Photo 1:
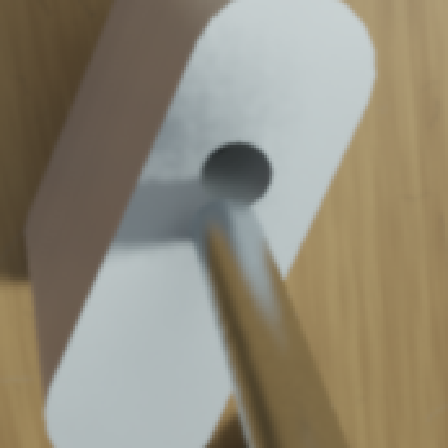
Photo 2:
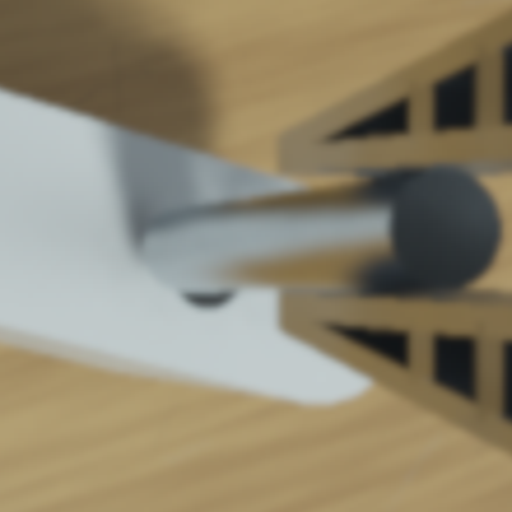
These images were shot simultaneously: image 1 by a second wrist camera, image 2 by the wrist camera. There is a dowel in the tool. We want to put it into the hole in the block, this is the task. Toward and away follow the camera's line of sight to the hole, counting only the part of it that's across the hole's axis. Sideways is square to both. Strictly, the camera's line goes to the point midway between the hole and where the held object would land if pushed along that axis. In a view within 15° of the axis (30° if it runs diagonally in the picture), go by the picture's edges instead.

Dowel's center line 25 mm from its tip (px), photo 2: (283, 241)
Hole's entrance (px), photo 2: (209, 266)
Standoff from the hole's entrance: 3.9 mm
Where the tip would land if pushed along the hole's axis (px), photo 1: (216, 211)
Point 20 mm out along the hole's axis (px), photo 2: (318, 269)
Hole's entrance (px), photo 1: (236, 175)
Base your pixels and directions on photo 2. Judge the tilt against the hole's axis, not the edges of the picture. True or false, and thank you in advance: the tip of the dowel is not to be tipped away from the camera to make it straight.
True
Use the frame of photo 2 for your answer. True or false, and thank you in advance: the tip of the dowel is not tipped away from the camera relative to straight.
False
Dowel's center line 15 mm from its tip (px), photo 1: (256, 322)
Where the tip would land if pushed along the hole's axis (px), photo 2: (164, 249)
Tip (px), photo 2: (183, 249)
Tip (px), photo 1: (225, 228)
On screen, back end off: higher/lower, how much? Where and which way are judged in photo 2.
Higher, 2°
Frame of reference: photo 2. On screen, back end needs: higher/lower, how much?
Lower, 2°
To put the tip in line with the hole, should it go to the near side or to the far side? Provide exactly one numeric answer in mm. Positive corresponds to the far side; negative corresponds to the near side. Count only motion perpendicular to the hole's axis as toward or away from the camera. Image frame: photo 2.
5.0
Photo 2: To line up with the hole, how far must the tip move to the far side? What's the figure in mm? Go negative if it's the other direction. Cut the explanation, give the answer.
5.0
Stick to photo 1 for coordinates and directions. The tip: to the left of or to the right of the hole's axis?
Left
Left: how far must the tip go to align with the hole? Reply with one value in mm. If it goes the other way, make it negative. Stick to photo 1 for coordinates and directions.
-4.3
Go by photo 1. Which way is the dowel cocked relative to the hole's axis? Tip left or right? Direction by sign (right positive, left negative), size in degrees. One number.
6
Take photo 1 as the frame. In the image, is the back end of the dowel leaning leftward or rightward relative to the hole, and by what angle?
Leftward, 6°
